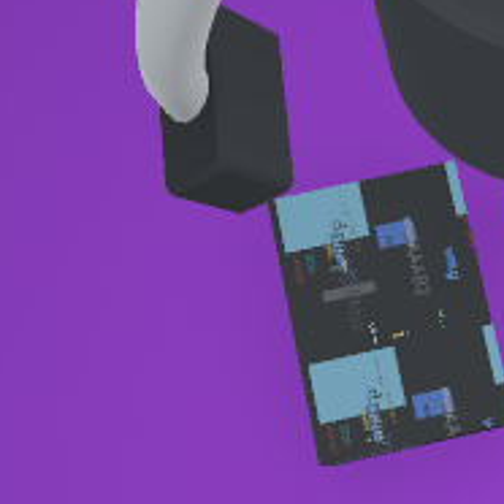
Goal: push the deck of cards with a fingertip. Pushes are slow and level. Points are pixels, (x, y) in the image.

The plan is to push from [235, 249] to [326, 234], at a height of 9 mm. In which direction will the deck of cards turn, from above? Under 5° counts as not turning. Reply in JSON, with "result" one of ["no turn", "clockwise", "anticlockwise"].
{"result": "clockwise"}
